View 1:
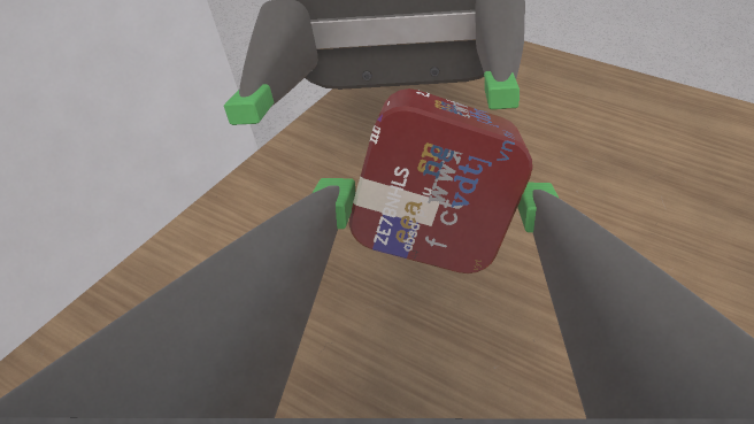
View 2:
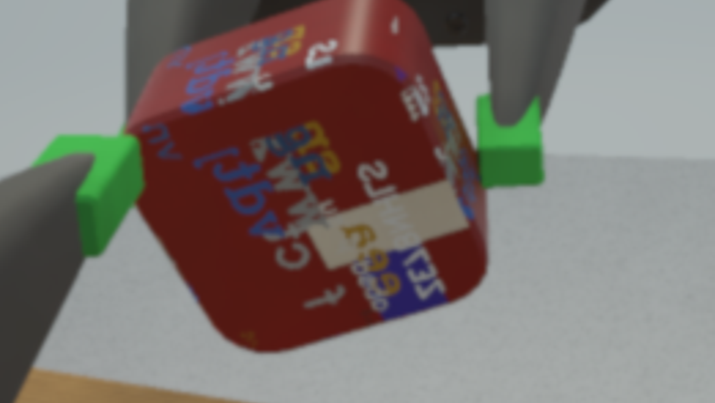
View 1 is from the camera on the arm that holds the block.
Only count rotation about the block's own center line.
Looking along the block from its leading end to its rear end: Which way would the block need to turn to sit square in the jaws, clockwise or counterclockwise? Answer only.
Clockwise

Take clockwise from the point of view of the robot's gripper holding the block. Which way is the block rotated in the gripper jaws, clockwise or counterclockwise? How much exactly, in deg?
Clockwise, 16.5°

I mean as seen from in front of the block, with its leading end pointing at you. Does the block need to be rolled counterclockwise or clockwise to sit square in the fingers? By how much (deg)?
Clockwise, 16.5°

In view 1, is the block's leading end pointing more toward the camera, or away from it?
Away

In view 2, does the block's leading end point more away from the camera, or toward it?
Toward
